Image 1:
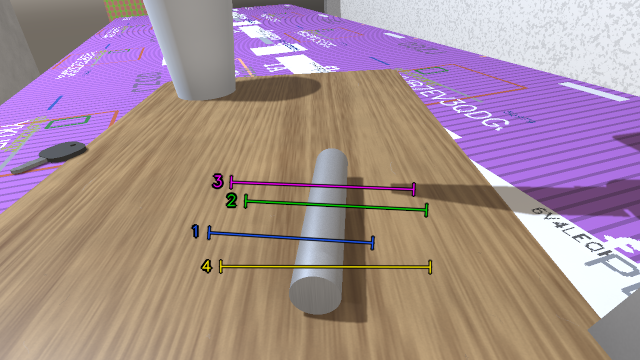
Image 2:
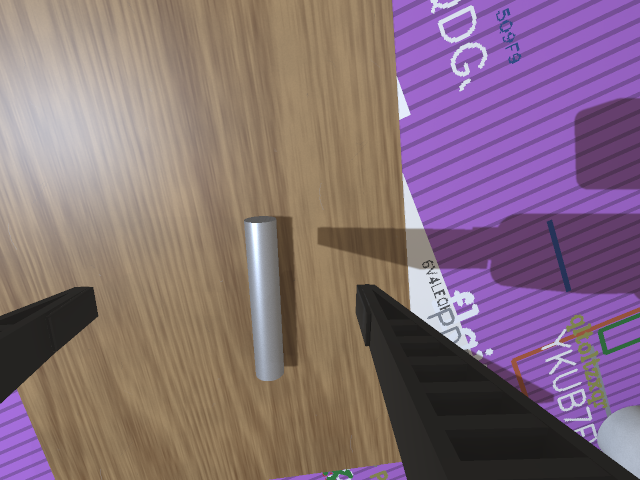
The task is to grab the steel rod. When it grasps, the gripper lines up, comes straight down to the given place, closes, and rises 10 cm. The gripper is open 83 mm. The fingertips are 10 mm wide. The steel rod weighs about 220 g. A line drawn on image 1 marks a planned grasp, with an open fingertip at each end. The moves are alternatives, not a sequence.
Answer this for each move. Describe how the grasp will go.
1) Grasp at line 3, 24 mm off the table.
The fingers miss it, and close on air.
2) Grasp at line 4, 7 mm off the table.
It's held firmly, and lifts cleanly.
